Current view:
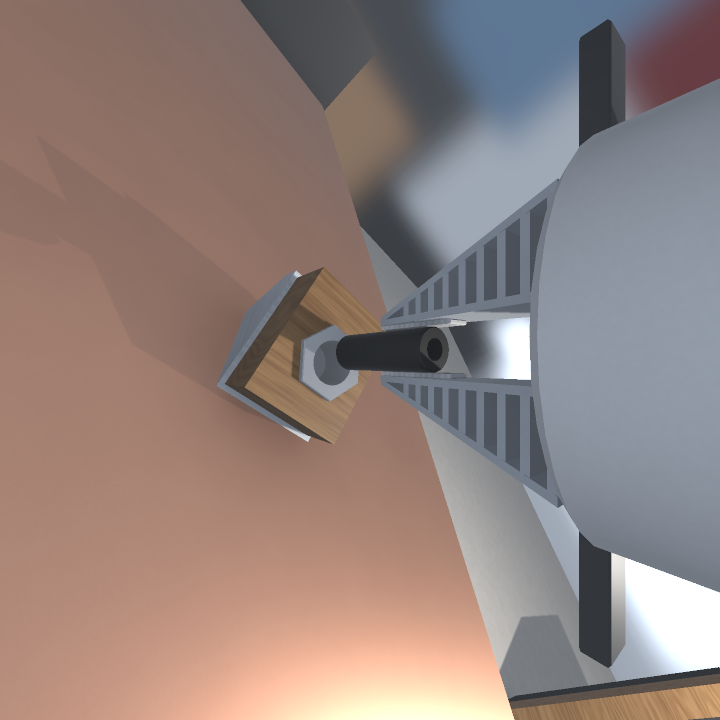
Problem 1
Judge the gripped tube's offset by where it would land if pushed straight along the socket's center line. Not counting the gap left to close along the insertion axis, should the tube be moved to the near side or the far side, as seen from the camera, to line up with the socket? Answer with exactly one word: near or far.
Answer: near
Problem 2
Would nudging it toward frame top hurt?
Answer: Yes
